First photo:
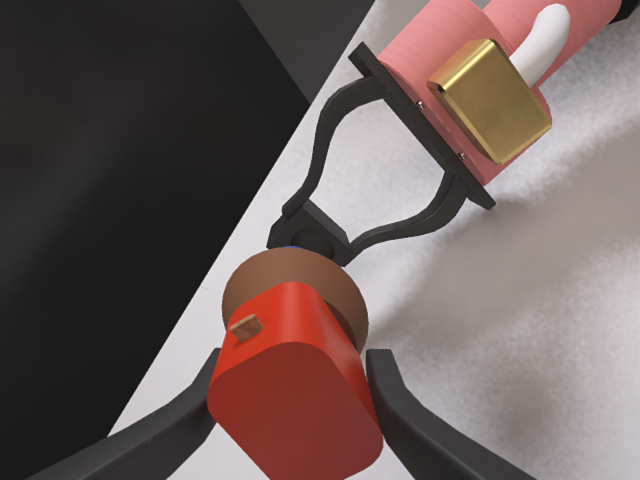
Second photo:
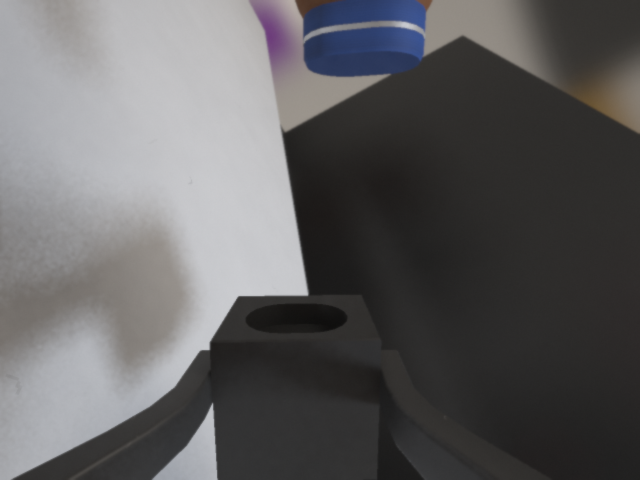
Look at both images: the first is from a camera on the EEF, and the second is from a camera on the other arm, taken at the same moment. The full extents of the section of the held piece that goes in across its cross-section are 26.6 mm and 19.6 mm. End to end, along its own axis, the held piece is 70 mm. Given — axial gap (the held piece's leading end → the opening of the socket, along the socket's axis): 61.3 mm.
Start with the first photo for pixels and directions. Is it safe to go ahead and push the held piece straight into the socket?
Not yet. Turn the held piece 17° anticlockwise, as seen from its tail end. Move the held piece 8.3 mm to the right and 13.7 mm further from the camera. Then push it straight in.
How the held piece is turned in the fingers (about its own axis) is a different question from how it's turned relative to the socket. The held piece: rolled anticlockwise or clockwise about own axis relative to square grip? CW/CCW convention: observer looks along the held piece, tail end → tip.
Anticlockwise
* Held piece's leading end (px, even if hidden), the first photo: [295, 275]
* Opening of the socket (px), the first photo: [312, 248]
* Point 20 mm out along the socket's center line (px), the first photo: [314, 262]
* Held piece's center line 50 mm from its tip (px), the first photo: [298, 359]
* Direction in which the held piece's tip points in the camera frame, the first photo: [-0.08, -0.33, 0.94]
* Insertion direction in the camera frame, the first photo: [-0.05, -0.35, 0.93]
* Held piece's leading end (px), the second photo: [361, 65]
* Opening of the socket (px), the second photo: [296, 316]
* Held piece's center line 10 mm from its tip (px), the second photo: [363, 16]
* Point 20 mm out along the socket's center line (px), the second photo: [296, 242]
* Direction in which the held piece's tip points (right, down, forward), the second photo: [0.00, 0.98, 0.21]
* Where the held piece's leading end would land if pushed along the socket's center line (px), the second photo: [356, 322]
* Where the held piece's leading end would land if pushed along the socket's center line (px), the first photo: [297, 225]
